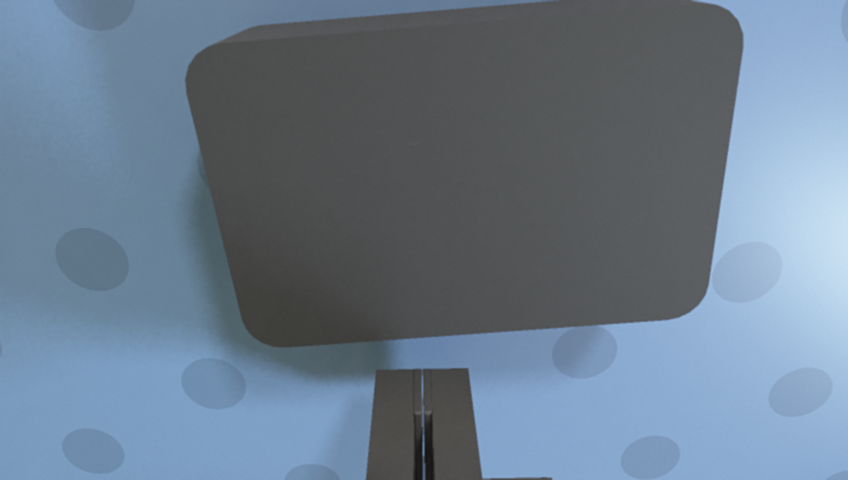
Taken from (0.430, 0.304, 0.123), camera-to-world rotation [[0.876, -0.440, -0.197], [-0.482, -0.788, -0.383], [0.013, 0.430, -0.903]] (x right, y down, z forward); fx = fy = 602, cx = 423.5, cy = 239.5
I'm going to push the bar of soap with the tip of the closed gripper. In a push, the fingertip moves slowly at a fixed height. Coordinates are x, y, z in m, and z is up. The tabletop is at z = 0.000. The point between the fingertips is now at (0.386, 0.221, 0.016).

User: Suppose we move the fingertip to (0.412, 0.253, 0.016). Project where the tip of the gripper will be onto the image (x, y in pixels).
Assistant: (462, 249)

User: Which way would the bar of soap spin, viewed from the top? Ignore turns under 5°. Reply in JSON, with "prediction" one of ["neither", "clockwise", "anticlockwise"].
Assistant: {"prediction": "neither"}
